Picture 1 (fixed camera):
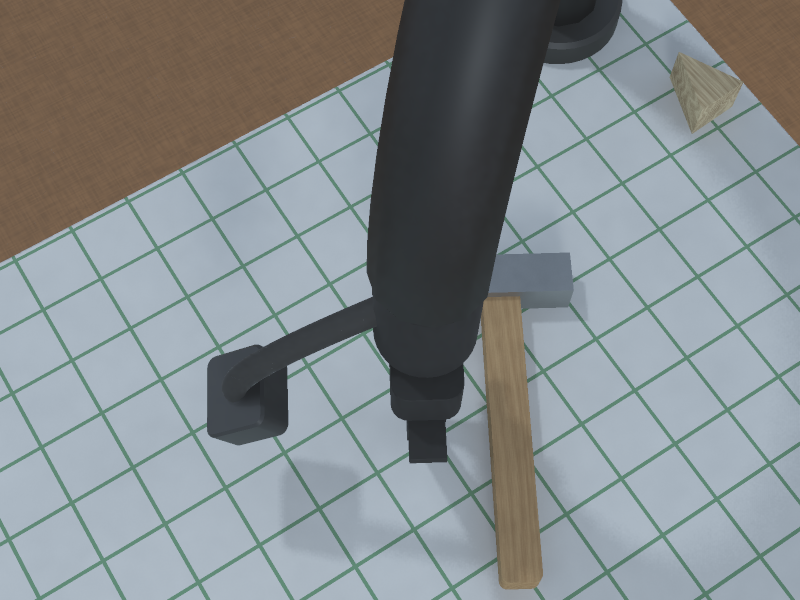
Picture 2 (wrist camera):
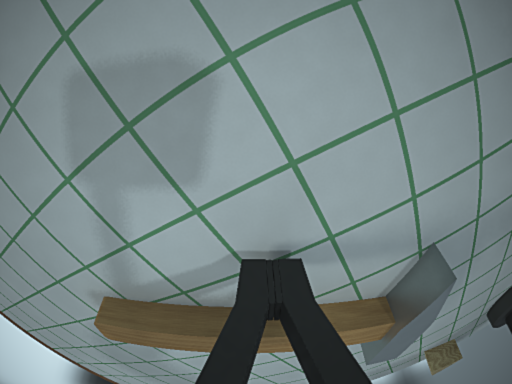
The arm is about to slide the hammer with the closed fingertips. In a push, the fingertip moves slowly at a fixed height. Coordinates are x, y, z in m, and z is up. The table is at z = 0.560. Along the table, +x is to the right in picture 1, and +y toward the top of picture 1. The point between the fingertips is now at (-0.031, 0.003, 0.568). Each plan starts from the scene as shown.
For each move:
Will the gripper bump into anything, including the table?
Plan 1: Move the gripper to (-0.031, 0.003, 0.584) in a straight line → No.
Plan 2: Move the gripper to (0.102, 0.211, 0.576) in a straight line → Yes.
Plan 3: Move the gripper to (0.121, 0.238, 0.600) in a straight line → Yes.
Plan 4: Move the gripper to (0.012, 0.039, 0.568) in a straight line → Yes.
